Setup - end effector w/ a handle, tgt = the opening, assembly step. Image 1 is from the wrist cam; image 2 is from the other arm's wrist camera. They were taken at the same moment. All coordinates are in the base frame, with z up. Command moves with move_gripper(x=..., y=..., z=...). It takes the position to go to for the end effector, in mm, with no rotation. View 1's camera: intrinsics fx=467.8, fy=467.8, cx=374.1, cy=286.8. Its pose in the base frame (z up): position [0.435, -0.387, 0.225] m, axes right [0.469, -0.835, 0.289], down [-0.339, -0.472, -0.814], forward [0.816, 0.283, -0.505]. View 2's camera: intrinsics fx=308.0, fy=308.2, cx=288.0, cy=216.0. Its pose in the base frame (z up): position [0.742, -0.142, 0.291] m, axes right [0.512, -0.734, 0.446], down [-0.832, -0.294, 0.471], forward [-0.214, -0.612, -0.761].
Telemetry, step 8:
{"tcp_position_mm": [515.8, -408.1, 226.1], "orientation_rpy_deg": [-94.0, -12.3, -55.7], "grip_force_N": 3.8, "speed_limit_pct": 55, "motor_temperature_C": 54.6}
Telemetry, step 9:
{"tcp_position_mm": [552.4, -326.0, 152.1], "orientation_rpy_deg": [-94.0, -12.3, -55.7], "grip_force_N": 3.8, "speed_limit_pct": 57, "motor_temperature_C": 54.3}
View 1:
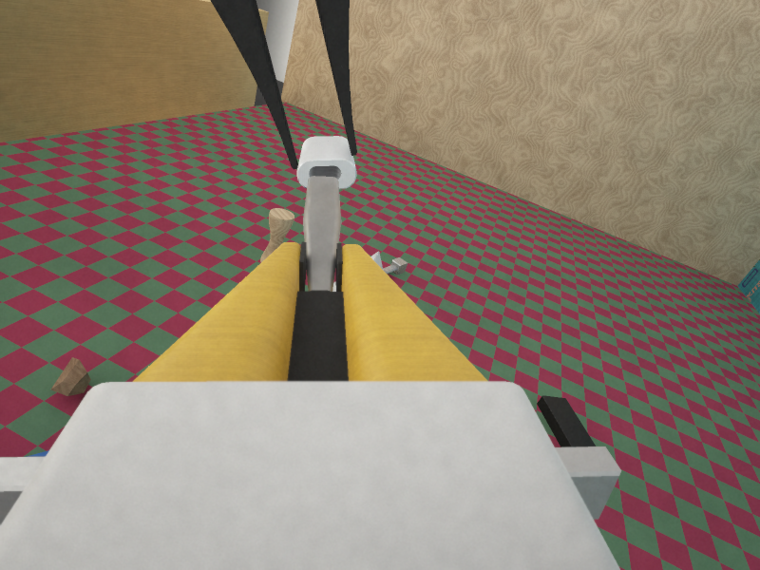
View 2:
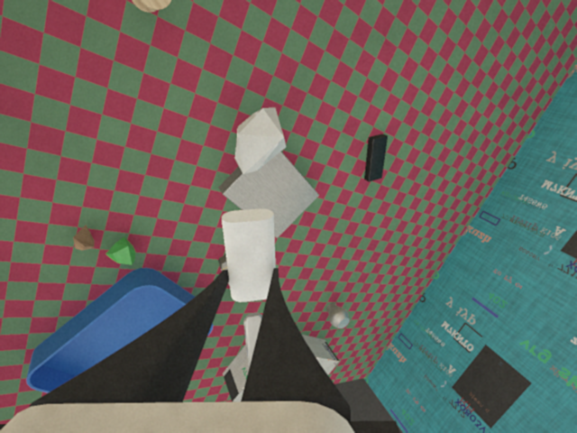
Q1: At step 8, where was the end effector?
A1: [515.8, -408.1, 226.1]
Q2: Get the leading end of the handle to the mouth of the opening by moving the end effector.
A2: move_gripper(x=567.5, y=-317.5, z=149.4)
